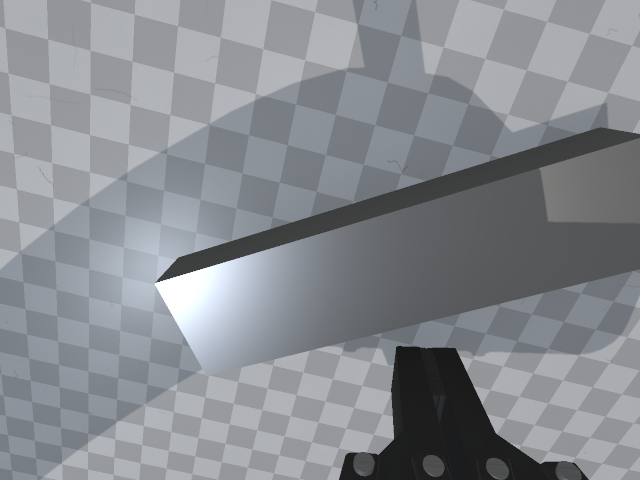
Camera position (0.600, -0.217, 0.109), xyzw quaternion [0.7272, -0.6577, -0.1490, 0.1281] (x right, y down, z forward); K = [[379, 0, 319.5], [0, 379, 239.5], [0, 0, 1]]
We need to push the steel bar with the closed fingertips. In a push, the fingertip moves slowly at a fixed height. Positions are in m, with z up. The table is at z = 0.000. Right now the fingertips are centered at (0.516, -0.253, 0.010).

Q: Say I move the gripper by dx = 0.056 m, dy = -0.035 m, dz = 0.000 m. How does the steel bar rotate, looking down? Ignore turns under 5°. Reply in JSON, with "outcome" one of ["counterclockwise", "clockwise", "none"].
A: {"outcome": "counterclockwise"}
